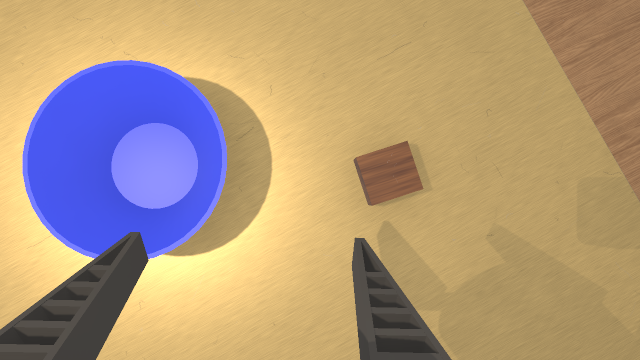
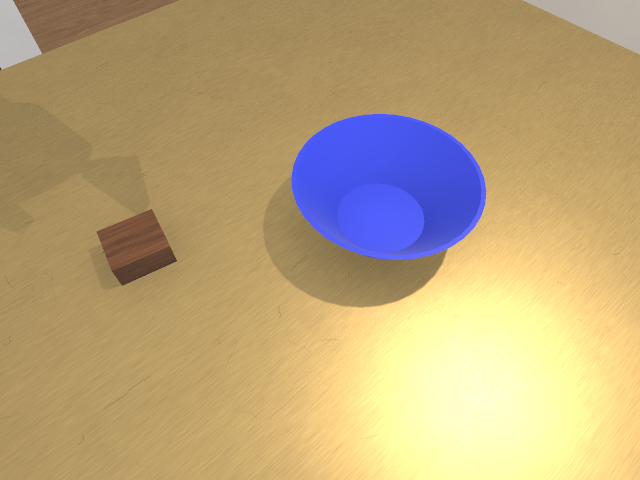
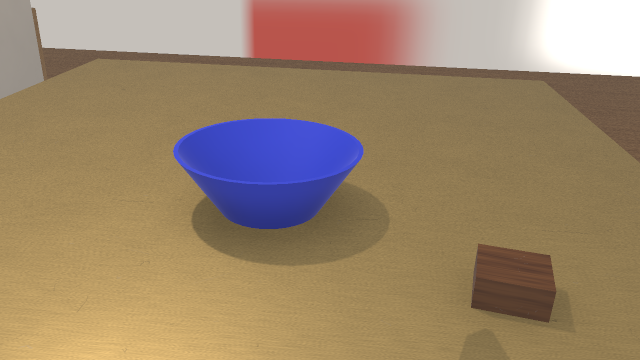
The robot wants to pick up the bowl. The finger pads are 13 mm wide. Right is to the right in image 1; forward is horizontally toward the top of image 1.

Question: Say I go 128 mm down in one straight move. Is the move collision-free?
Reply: Yes
